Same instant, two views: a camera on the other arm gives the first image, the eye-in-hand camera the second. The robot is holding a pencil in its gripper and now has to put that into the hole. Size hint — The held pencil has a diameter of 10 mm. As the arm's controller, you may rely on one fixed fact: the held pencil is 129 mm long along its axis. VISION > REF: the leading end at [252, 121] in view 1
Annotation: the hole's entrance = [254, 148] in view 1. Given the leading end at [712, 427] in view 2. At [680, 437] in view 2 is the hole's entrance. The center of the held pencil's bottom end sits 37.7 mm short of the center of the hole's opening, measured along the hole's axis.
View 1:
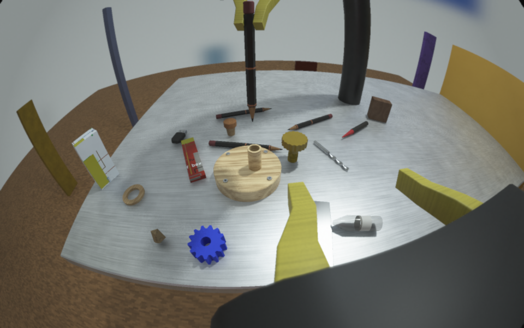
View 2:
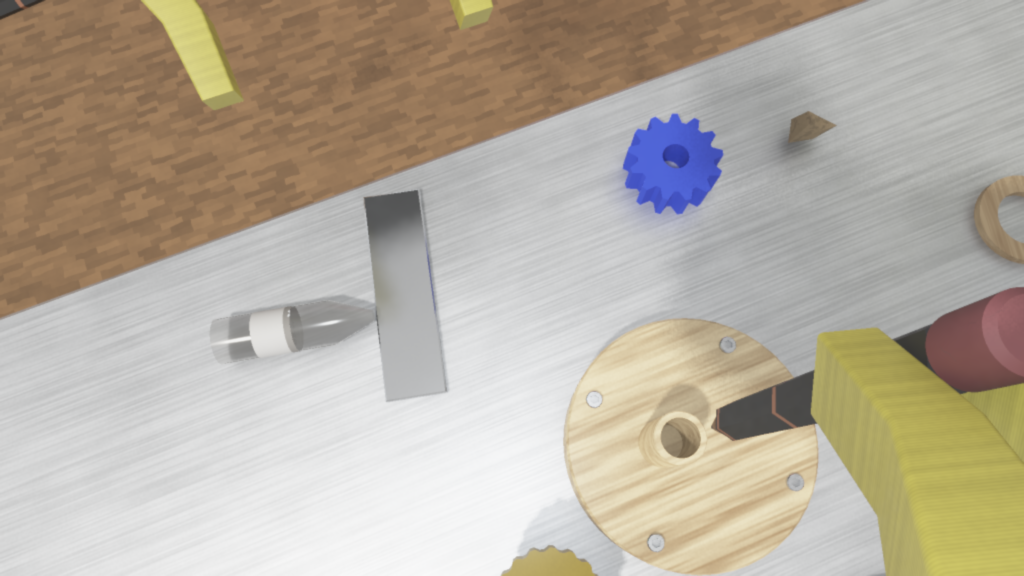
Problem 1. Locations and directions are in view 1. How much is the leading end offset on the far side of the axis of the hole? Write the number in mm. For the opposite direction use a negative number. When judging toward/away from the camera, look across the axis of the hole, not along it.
-0.2
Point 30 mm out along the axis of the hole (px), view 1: [253, 127]
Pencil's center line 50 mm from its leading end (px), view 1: [250, 79]
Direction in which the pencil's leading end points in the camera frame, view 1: [0.01, 0.74, 0.67]
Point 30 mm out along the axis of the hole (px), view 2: [703, 431]
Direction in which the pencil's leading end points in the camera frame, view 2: [0.01, 0.27, 0.96]
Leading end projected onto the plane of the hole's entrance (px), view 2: [682, 436]
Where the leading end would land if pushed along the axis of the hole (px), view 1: [253, 148]

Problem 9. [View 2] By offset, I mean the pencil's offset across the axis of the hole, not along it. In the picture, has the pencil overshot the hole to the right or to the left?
It has overshot to the right.

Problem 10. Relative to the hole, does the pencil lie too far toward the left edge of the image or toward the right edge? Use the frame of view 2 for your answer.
It lies too far toward the right edge.
